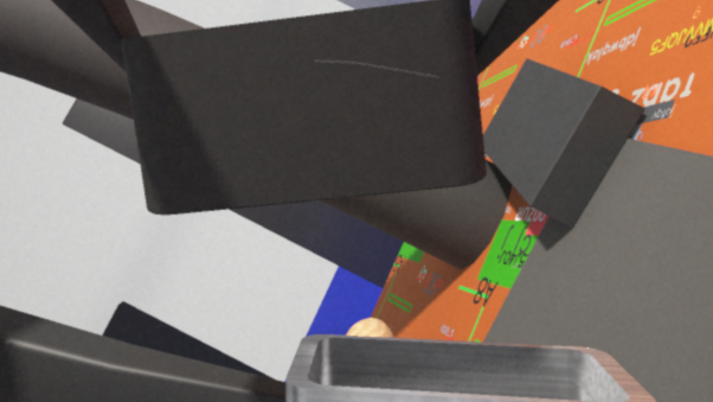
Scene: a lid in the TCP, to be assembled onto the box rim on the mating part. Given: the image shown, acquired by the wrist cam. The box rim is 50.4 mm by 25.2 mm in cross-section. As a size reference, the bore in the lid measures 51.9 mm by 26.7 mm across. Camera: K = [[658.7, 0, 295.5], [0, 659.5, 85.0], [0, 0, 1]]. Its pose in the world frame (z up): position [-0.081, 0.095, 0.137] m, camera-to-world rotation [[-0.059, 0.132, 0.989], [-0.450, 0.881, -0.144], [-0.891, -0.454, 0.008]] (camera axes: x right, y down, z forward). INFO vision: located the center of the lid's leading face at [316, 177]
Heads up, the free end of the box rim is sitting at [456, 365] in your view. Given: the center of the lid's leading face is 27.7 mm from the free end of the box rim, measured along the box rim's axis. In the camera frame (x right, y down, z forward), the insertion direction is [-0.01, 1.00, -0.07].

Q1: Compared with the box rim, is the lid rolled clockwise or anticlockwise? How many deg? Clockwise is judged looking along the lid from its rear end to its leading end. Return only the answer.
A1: 2° anticlockwise

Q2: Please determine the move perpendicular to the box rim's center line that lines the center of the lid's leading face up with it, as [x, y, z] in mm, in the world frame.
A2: [-12.5, -8.6, -18.9]

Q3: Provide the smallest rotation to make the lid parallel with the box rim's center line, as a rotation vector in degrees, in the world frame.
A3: [8, 4, 9]

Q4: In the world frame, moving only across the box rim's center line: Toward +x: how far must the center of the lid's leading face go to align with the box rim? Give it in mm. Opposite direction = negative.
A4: -12

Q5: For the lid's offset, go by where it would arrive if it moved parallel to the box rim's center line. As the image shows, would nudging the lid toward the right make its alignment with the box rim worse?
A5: No

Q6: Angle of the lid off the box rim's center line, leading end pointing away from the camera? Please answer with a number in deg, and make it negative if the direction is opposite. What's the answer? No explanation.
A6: 11

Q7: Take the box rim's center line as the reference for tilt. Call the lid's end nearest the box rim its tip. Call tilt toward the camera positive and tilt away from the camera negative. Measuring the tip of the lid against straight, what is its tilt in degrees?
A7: -11°

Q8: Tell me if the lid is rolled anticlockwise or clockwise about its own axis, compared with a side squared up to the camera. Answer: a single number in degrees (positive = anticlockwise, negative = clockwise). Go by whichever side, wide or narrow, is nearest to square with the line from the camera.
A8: -5

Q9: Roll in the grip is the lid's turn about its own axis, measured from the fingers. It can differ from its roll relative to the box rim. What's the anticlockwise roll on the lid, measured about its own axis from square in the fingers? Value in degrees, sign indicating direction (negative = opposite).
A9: -4

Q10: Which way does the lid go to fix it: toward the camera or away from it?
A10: Toward the camera, 8 mm.

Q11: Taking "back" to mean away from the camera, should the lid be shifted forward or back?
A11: forward

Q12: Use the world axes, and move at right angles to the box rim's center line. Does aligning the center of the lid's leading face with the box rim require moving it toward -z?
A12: Yes

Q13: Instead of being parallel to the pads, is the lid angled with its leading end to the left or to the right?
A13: Right
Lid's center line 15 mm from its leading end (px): [305, 92]
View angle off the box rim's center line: 72°
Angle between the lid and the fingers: 61°
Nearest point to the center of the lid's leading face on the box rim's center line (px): [455, 183]
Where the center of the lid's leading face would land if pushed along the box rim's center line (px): [315, 341]
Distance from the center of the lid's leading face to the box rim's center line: 24 mm
